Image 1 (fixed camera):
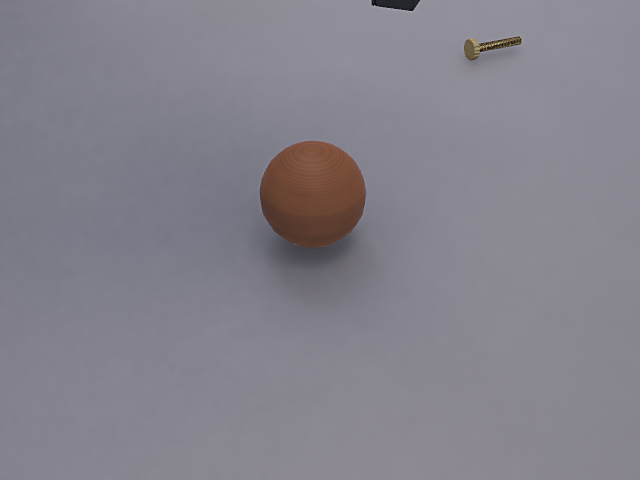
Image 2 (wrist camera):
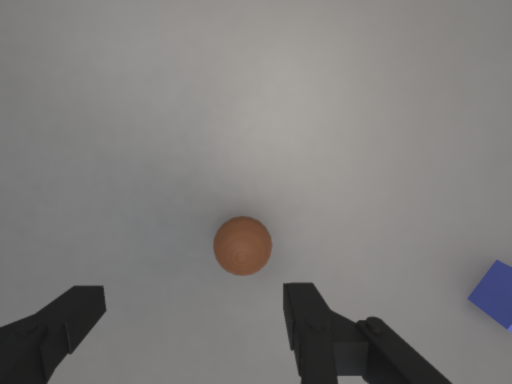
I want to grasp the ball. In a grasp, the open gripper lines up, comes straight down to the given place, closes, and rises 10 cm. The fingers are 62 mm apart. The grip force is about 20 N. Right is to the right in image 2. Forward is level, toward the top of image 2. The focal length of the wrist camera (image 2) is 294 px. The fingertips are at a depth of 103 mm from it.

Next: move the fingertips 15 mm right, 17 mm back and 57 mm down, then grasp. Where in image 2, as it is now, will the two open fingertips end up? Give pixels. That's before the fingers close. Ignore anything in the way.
(186, 268) and (298, 267)

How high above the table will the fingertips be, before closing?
21 mm

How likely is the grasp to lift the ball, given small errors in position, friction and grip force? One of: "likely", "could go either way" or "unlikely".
could go either way

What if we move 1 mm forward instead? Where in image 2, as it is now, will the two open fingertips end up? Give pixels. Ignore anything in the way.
(105, 296) and (283, 294)

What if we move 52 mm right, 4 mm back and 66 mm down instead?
(253, 239) and (360, 238)
